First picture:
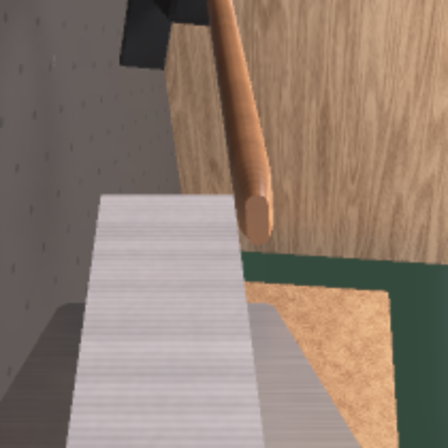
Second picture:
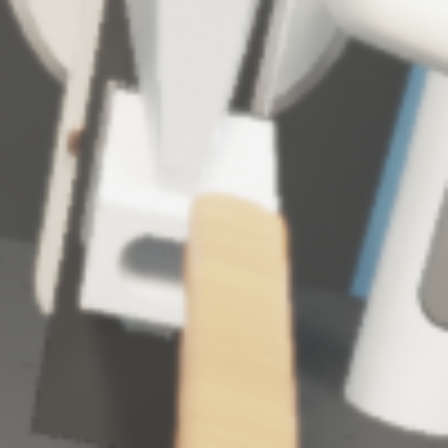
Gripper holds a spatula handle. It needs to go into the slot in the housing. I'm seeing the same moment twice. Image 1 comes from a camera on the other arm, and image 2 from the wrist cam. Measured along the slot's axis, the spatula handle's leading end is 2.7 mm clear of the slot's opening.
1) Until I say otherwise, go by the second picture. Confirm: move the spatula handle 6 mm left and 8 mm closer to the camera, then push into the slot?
Not yet. That move goes the wrong way. Roll the spatula handle 5° counterclockwise, as seen from its tail end. Move the spatula handle 6 mm left and 8 mm farther from the camera. Then slide it straight in.
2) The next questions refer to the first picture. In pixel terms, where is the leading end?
(257, 220)
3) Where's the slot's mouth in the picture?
(167, 274)
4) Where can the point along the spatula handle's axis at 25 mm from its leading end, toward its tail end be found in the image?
(236, 102)
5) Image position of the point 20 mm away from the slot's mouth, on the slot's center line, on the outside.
(168, 164)
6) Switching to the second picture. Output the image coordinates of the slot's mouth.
(177, 270)
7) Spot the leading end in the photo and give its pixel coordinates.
(235, 205)
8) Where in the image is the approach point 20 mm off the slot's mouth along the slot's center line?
(172, 347)
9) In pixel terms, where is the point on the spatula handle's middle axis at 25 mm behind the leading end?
(236, 302)
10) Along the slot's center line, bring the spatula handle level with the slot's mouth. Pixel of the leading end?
(235, 196)
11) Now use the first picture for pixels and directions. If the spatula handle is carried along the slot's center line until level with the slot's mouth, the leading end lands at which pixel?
(260, 236)
